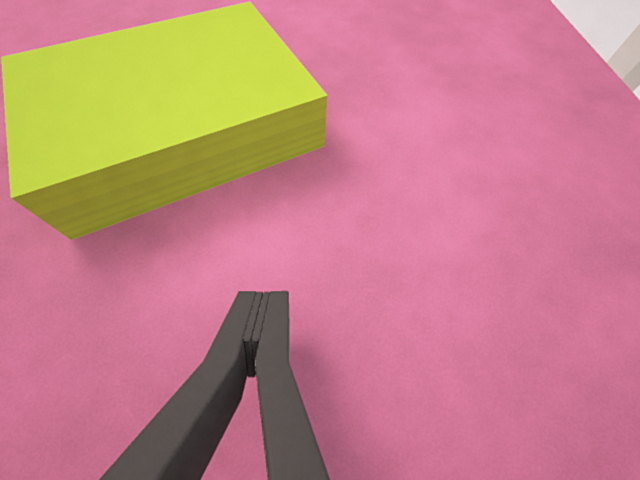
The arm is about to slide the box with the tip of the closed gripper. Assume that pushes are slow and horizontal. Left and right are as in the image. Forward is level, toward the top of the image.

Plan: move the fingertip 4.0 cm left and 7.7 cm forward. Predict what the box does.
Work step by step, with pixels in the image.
The push goes from [264, 308] to [190, 139].
In the image, it goes mostly up.
The center of mass is at [172, 104]. Projected to the push's height, it's at [175, 108].
The push's line passes through the center of mass.
Pushing up, through the center of mass, slides it with almost no turn.
Answer: It slides along with almost no turn.

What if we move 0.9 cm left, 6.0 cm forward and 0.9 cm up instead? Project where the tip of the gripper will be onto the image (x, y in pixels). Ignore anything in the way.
[251, 153]

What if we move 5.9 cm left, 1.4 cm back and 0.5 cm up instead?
[54, 348]

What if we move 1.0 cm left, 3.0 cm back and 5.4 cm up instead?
[111, 421]

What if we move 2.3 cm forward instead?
[270, 247]
